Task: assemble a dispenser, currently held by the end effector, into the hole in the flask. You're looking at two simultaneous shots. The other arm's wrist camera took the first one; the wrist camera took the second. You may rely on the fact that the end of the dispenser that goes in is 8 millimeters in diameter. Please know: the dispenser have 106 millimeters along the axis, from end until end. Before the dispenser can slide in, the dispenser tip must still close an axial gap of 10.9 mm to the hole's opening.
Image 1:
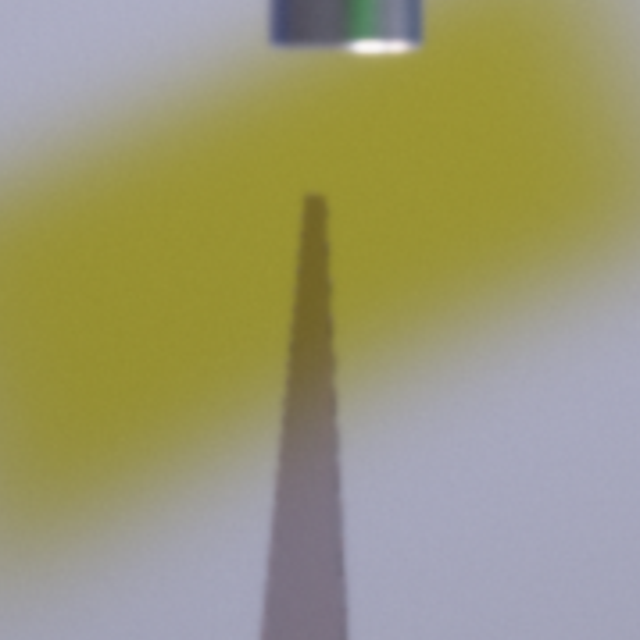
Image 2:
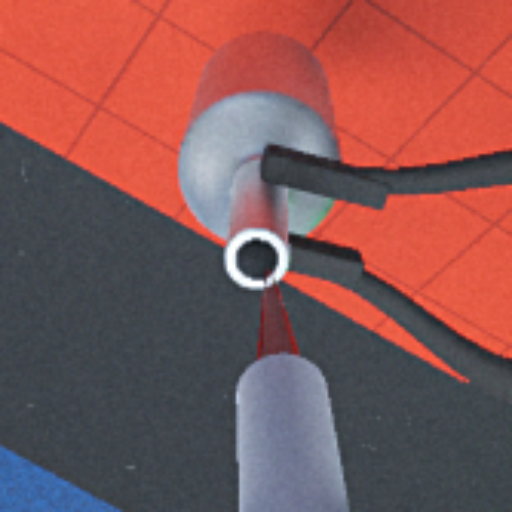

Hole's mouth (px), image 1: (346, 48)
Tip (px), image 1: (315, 195)
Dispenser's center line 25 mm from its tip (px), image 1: (306, 551)
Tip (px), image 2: (269, 274)
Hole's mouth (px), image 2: (256, 259)
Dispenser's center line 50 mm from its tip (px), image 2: (284, 416)
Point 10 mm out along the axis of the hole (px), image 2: (255, 280)
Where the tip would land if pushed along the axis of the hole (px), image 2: (269, 251)
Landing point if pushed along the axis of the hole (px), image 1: (316, 49)
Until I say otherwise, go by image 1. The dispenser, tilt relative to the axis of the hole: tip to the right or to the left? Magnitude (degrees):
Right, 1°
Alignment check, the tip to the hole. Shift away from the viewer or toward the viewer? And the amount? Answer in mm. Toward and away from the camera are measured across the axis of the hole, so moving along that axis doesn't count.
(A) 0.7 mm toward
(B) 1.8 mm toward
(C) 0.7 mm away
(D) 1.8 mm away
D
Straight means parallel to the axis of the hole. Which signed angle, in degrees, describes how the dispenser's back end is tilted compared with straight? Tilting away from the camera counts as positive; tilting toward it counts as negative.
-3°
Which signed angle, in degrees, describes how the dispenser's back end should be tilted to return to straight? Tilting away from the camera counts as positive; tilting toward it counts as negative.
+3°
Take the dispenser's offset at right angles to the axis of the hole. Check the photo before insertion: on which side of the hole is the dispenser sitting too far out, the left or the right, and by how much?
The left, 2.3 mm
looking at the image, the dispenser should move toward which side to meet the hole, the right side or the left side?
the right side
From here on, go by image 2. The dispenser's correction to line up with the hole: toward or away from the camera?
Away
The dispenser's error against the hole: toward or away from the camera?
Toward
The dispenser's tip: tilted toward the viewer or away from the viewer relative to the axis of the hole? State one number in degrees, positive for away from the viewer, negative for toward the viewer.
0
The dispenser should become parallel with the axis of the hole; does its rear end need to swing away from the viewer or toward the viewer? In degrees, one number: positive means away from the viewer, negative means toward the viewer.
0
